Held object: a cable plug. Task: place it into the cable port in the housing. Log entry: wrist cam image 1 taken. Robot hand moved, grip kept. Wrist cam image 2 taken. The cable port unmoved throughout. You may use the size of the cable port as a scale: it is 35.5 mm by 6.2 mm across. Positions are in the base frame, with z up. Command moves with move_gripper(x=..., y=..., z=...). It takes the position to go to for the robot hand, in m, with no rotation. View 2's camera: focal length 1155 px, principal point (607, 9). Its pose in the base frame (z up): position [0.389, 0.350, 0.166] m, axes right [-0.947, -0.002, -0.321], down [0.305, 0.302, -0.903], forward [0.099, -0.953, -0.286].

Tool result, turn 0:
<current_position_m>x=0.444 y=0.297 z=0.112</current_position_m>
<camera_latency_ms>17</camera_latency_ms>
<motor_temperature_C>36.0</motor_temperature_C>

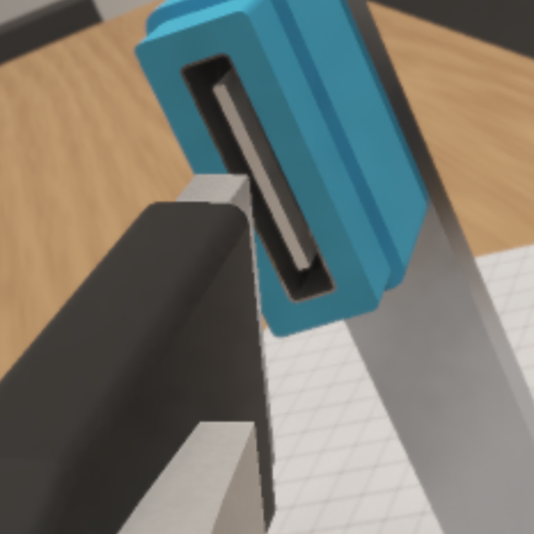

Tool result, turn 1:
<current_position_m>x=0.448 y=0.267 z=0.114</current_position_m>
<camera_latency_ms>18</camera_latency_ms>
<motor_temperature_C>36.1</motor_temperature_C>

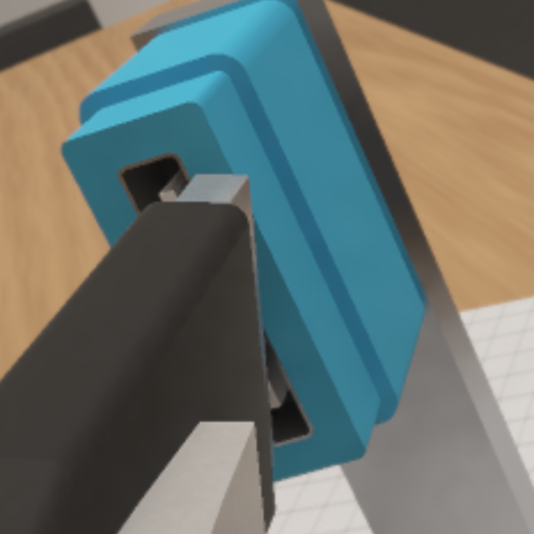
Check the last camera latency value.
18 ms
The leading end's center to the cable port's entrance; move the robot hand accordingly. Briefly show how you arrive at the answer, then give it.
Now at x=0.448 y=0.267 z=0.114
Move by x=0.002 y=-0.002 z=0.001
x: 0.448 + 0.002 = 0.450
y: 0.267 - 0.002 = 0.265
z: 0.114 + 0.001 = 0.115
So: move_gripper(x=0.450, y=0.265, z=0.115)
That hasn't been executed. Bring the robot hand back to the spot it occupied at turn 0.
move_gripper(x=0.444, y=0.297, z=0.112)
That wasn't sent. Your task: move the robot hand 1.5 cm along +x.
move_gripper(x=0.463, y=0.267, z=0.114)
